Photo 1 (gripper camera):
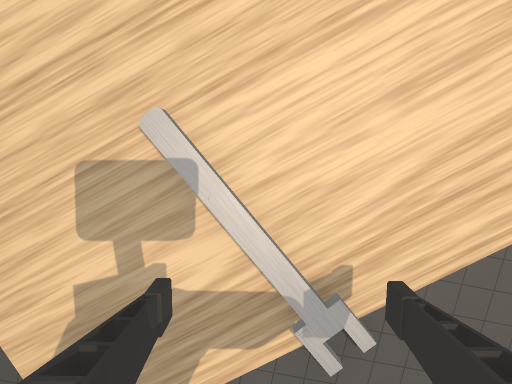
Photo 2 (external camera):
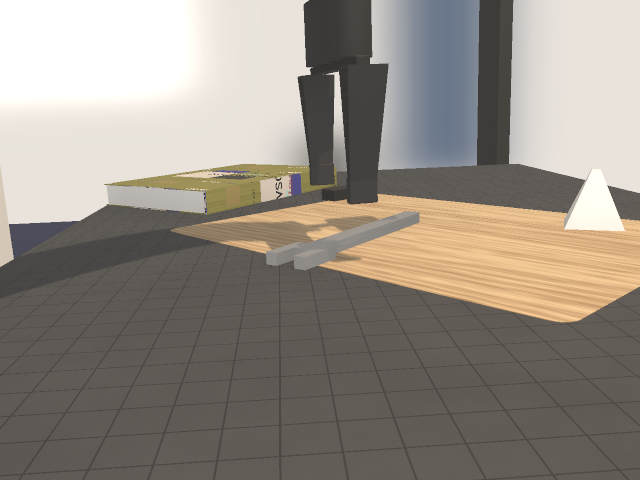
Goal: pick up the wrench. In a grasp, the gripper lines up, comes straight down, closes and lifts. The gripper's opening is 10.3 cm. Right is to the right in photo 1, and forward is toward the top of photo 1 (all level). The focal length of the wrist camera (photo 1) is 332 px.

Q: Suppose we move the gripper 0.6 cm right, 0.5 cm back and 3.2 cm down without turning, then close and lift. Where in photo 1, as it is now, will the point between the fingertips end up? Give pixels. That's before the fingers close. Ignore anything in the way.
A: (286, 281)

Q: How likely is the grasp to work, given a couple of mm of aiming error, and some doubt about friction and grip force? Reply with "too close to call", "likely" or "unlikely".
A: too close to call
